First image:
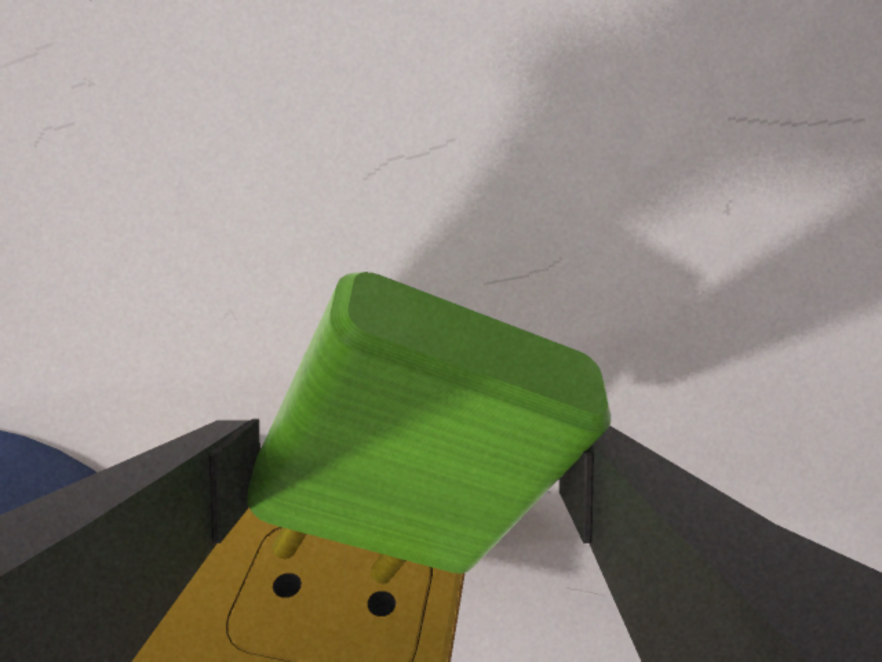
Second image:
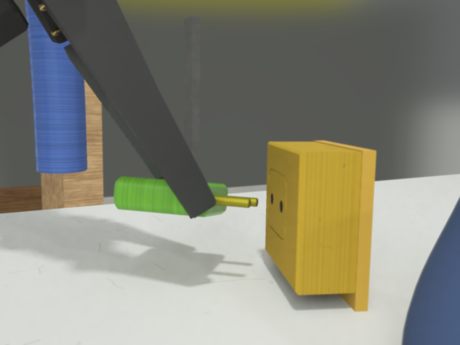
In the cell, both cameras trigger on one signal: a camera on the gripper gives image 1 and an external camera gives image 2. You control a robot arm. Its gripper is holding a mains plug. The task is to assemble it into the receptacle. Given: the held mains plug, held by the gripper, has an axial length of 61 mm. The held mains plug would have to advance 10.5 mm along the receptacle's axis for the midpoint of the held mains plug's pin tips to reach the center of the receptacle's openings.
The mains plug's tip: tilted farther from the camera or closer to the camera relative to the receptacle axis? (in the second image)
Closer
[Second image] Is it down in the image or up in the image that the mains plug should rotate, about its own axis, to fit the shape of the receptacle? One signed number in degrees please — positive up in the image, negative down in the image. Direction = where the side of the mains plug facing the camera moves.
-9
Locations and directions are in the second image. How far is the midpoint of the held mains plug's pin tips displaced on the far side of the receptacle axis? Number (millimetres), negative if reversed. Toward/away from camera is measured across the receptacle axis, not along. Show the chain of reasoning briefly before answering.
The second image: tip at (254, 202), receptacle at (276, 202)
The first image: tip at (332, 561), receptacle at (334, 594)
Let g be the gap along the axis, d the offset away from the second image's camera, and s the offset downward in the second image
s ≈ 0.0 mm
In the second image it looks 10.3 mm out along the axis: 0.97 g + 0.23 d = 10.3
In the first image it looks 0.0 mm across the axis (right is positive): 0.99 d + 0.13 s = 0.0
Solving: g = 10.6 mm, d = 0.0 mm
Answer: 0.0
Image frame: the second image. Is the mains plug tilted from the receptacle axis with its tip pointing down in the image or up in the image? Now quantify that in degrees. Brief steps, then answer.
Tip at (254, 202)
50 mm back along its center line: (153, 194)
If it were straight, that would be at (144, 204)
The difference has a component of 9.9 px up in the image
At about 2.14 px/mm, that's 9.9 / 2.14 = 4.6 mm
Its back end leans asin(4.6 / 50) = 5° that way, so its tip points down in the image
Answer: Down, 5°
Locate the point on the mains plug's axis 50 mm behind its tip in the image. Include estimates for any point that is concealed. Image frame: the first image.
(448, 396)
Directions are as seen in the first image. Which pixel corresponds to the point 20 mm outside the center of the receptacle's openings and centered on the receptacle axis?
(331, 530)
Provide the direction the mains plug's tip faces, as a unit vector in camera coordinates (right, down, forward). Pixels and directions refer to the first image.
[-0.43, 0.67, 0.61]
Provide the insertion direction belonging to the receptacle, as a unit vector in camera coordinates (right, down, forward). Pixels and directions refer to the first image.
[-0.08, 0.80, 0.60]
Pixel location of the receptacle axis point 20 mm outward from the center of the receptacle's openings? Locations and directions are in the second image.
(233, 203)
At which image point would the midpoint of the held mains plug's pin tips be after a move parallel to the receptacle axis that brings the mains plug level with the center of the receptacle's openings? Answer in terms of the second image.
(276, 202)
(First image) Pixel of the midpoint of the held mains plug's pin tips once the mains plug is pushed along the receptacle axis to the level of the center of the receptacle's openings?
(334, 594)
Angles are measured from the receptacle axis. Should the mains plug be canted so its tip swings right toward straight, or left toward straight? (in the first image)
Right
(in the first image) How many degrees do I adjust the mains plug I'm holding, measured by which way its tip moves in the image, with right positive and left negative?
20°
